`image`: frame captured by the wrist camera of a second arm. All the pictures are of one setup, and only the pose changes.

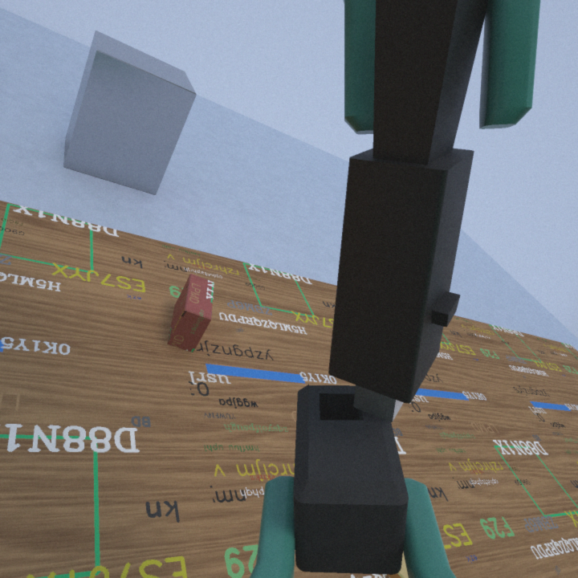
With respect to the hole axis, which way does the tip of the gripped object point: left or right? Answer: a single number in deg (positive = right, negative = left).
-3.2

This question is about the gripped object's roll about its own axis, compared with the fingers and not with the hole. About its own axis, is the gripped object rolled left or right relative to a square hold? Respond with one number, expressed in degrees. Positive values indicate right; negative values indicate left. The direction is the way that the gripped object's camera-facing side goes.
-24.0

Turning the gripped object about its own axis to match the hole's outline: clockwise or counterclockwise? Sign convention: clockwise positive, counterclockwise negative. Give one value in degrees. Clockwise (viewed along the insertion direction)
-28.6
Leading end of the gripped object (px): (379, 403)
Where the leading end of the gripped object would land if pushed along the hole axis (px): (379, 405)
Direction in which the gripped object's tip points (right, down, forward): [-0.01, 0.89, 0.45]
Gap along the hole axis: 0.4 mm

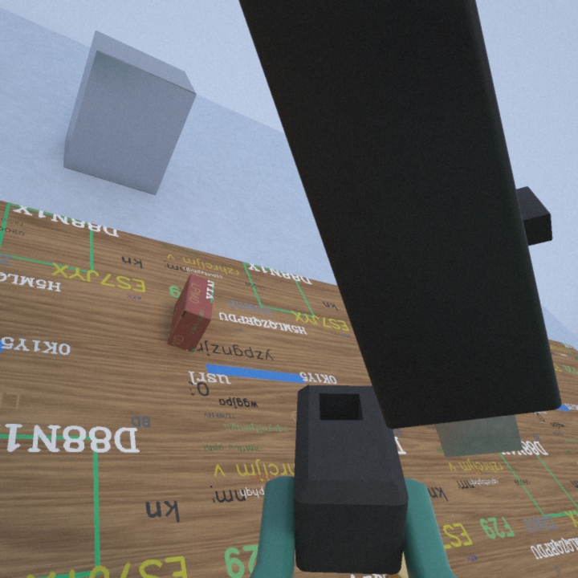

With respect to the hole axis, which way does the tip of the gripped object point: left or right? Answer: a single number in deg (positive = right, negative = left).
+18.9

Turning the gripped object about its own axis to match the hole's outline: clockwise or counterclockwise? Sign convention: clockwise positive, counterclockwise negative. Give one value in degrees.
-10.9
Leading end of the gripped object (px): (478, 429)
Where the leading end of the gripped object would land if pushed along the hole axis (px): (456, 558)
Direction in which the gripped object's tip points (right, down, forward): [0.36, 0.86, 0.36]
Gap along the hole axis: 21.7 mm

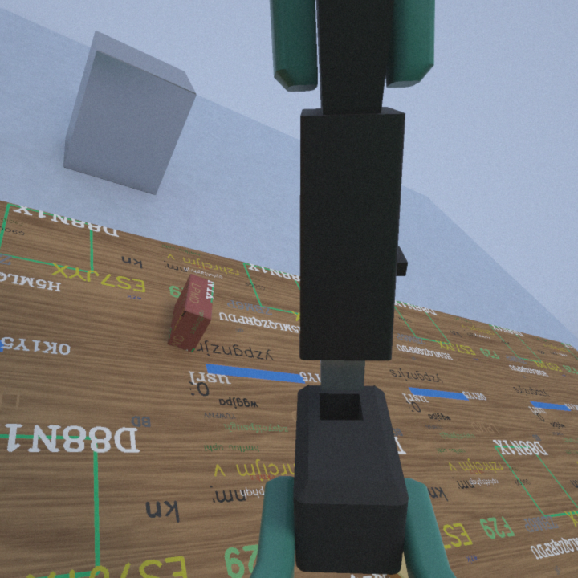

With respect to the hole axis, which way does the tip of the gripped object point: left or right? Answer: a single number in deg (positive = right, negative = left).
-0.3

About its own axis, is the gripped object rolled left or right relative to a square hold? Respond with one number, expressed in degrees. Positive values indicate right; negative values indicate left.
-9.7

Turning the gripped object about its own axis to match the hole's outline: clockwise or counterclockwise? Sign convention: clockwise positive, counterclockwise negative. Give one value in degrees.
0.0
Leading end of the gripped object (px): (340, 378)
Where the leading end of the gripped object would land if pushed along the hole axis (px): (340, 406)
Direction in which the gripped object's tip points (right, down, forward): [0.03, 0.91, 0.41]
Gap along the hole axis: 6.5 mm

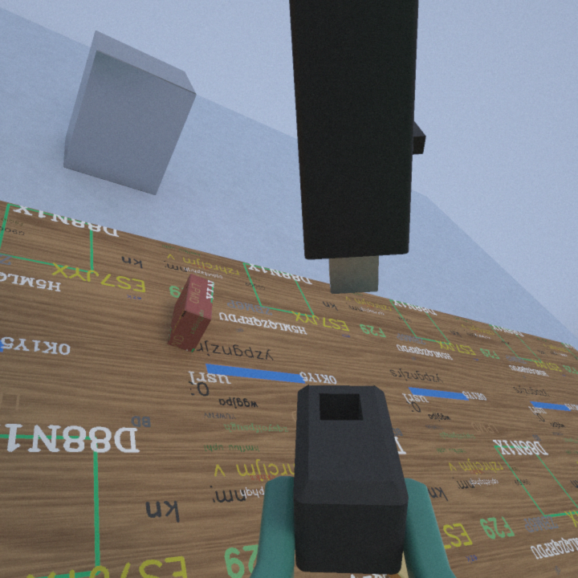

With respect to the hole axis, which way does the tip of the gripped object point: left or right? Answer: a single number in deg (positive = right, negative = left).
+2.2

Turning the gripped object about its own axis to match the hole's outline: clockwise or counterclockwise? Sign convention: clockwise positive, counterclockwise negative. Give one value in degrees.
0.0
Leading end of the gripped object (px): (352, 280)
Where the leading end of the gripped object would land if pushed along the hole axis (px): (348, 405)
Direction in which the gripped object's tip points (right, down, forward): [0.09, 0.83, 0.54]
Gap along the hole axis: 26.7 mm

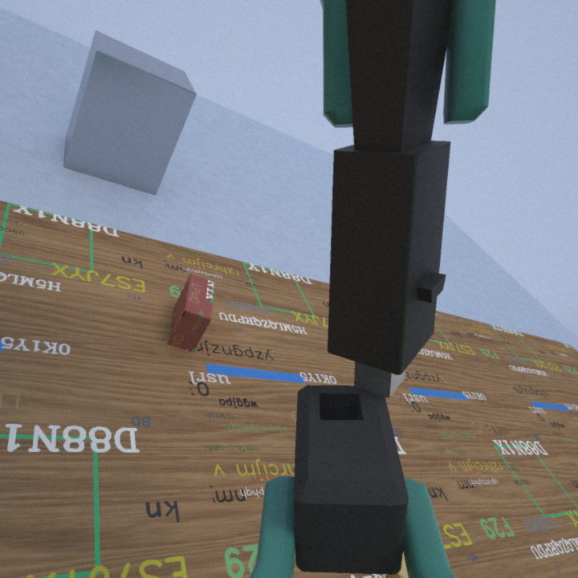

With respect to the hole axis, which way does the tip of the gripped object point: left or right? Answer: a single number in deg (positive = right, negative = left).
0.0

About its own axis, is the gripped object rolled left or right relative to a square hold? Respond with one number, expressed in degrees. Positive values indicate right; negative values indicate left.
-31.9

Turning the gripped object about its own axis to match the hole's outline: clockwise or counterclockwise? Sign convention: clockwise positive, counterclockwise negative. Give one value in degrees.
-31.9
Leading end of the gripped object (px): (379, 383)
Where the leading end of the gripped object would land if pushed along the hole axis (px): (379, 384)
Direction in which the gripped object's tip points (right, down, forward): [0.03, 0.91, 0.41]
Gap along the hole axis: 0.5 mm
